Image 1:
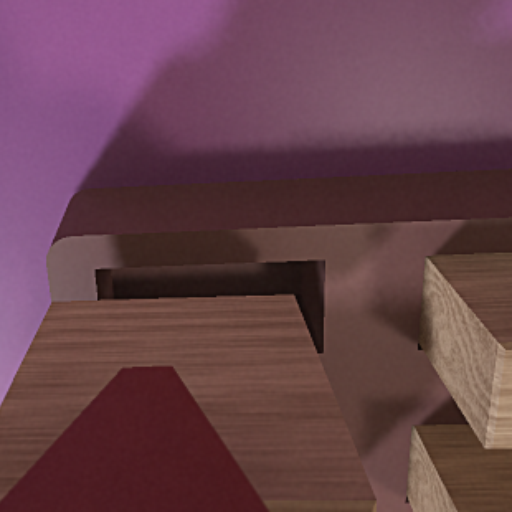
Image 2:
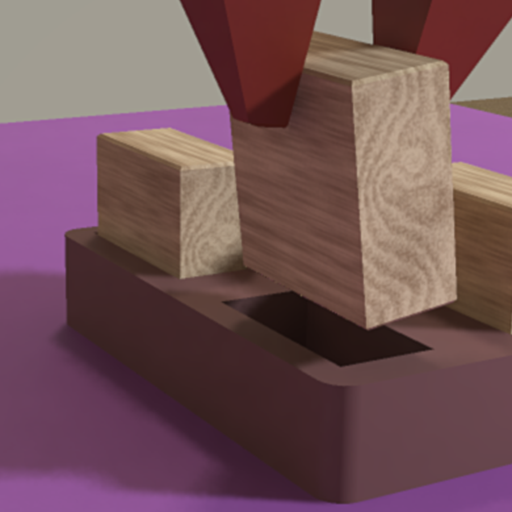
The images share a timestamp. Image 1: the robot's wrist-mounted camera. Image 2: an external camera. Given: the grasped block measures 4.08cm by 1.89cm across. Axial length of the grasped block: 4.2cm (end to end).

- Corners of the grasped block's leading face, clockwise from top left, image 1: (57, 303), (289, 296), (291, 392), (65, 395)
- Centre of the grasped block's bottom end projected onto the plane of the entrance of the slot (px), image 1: (174, 313)
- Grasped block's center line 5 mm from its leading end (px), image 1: (173, 364)
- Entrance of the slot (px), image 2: (322, 324)
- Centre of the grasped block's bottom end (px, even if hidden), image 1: (174, 347)
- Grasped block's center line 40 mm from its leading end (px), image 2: (330, 66)
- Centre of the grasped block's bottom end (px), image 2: (345, 284)
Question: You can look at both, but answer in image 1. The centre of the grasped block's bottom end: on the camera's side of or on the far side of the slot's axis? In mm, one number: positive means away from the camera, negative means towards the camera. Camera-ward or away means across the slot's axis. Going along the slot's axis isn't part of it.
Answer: 0
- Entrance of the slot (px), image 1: (210, 311)
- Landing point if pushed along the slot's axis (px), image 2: (343, 334)
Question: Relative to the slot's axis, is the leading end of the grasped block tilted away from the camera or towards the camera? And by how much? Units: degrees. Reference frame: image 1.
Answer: Away, 7.5°
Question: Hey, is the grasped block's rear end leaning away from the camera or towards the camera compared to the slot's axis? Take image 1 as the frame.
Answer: Towards
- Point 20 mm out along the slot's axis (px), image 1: (219, 392)
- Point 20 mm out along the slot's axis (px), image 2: (326, 220)
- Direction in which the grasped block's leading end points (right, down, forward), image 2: [0.08, 0.93, 0.37]
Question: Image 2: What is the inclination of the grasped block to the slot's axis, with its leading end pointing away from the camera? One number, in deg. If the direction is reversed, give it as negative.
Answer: 5.0
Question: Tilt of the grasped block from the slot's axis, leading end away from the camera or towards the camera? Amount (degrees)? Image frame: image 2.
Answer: Away, 5.0°
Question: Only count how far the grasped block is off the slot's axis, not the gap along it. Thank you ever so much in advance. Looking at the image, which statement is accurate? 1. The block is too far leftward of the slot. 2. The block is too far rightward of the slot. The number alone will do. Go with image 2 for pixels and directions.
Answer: 2
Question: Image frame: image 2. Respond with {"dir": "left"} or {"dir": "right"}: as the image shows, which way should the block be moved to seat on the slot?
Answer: {"dir": "left"}
